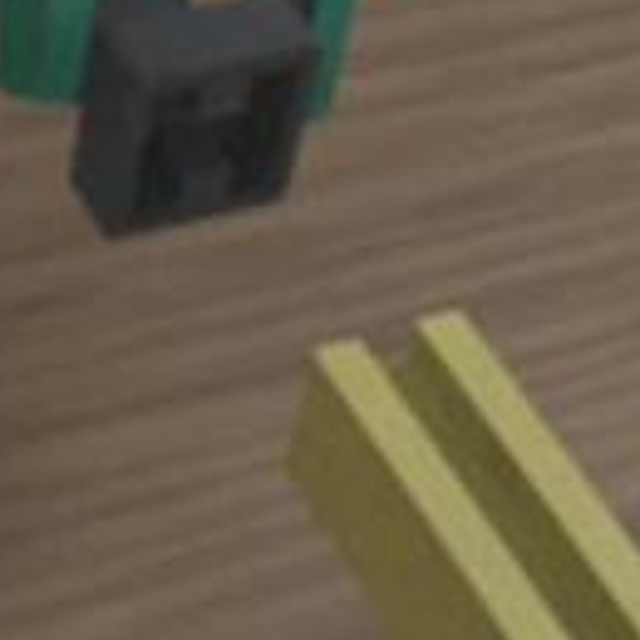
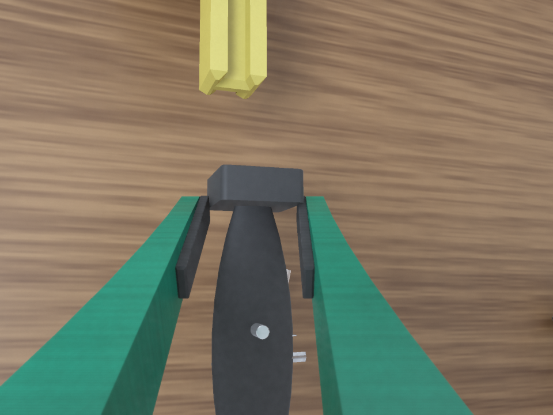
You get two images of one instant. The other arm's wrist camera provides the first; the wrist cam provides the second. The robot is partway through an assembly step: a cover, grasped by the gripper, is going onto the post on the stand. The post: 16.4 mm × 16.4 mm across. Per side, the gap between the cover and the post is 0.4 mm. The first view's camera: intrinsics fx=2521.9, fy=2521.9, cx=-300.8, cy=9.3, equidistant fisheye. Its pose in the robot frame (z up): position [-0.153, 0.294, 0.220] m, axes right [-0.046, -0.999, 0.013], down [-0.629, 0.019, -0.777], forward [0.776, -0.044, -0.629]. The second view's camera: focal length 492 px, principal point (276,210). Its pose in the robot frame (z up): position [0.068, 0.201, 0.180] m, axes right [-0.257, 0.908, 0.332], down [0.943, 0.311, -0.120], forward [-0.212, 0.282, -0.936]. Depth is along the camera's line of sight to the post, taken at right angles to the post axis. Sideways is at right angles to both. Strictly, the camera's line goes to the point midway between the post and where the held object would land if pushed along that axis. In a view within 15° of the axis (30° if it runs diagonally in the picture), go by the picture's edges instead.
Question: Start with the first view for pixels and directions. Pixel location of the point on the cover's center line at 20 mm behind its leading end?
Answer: (128,25)

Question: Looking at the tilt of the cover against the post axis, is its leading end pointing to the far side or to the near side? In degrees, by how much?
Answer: 0 degrees

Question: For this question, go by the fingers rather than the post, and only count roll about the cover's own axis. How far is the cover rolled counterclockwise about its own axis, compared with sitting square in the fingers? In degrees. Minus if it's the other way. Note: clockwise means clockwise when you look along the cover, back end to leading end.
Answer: -18

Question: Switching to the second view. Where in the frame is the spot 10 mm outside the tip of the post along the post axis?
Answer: (231,122)

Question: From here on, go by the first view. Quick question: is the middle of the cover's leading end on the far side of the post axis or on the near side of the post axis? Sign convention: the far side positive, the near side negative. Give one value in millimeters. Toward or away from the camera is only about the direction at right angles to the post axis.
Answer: -9.4

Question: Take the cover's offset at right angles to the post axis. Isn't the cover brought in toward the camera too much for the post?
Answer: Yes

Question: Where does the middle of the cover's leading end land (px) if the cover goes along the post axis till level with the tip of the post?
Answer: (343,323)

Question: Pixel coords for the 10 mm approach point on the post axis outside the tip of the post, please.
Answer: (312,306)

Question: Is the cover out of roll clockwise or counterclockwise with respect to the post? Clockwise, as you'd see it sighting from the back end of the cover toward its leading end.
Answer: Counterclockwise

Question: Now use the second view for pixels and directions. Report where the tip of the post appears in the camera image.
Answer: (231,90)

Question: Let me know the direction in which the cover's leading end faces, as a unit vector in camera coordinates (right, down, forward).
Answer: [-0.01, -0.99, 0.12]

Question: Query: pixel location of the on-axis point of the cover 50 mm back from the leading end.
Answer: (253,361)

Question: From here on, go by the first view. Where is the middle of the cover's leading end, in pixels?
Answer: (214,144)

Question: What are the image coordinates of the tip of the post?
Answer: (361,375)

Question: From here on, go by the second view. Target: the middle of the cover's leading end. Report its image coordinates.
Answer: (253,174)

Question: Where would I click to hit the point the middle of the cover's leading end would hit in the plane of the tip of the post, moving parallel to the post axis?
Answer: (253,80)
